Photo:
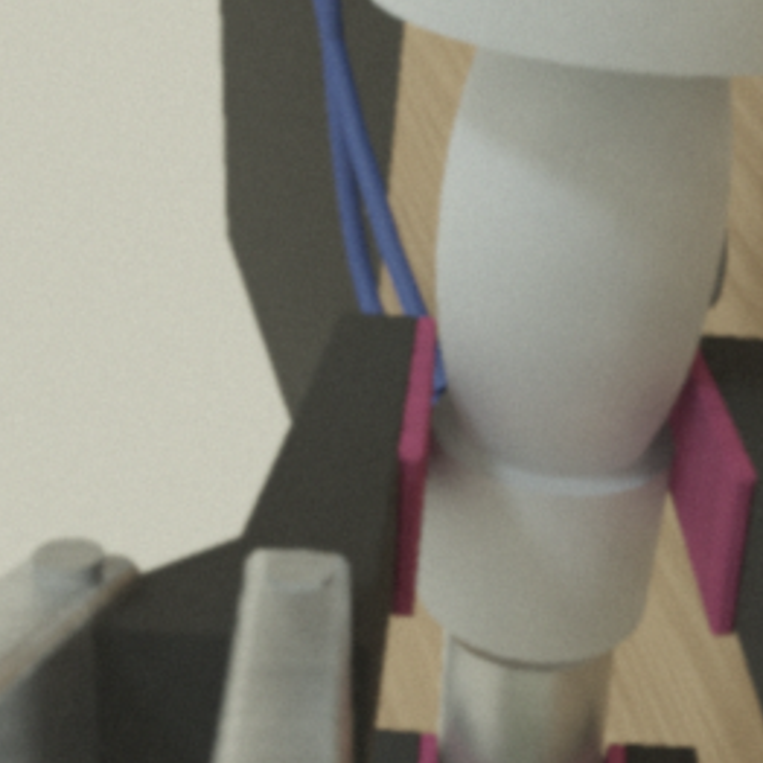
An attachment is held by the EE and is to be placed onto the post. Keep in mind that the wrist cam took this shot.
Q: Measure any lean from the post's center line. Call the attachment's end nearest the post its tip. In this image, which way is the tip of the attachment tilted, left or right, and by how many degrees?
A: Left, 2 degrees

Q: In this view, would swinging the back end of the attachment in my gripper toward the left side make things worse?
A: No

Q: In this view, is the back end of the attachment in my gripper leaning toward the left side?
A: No

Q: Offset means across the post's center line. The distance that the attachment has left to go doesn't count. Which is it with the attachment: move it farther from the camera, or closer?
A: Move it farther from the camera, 4.4 mm.

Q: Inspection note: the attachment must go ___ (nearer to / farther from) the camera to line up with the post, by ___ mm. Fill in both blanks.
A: Farther from, 4.4 mm

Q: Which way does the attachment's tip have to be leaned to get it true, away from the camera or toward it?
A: Toward
